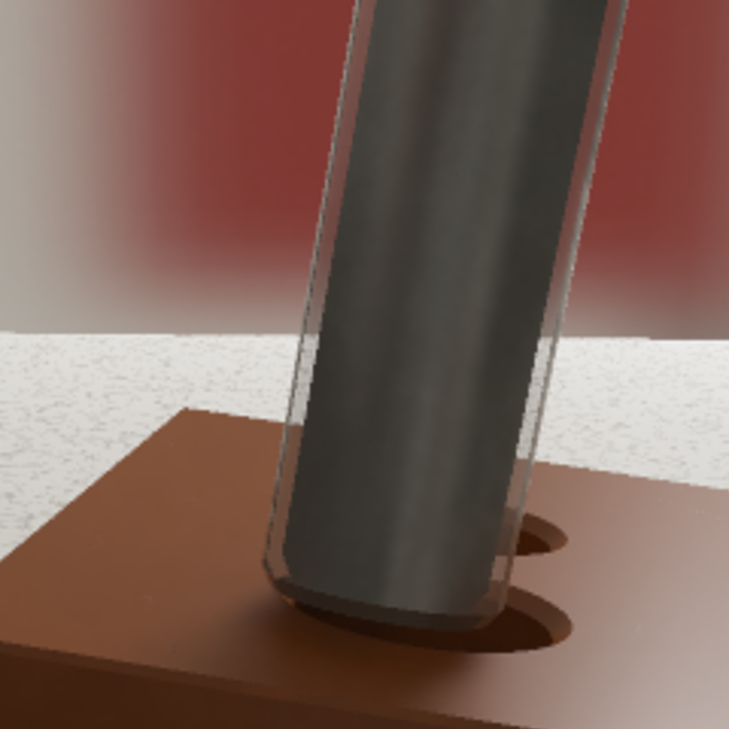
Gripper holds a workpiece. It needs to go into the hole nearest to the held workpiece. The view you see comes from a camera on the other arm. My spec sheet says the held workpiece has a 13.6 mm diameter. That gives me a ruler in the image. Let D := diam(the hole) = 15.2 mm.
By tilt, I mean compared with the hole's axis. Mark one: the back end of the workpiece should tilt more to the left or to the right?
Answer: left

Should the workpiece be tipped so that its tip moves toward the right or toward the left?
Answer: Its tip should move toward the right.

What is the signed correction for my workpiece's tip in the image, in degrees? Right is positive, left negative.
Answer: 2°

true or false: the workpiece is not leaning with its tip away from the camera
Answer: true

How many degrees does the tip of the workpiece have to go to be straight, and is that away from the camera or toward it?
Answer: 6°, away from the camera

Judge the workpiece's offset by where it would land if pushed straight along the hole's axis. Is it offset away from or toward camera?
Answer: Toward

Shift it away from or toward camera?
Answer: Away

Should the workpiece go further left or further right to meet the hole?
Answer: right

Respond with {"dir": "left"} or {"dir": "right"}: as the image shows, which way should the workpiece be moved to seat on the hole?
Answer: {"dir": "right"}

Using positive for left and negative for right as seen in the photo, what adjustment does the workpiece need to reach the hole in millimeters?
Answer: -2.6 mm
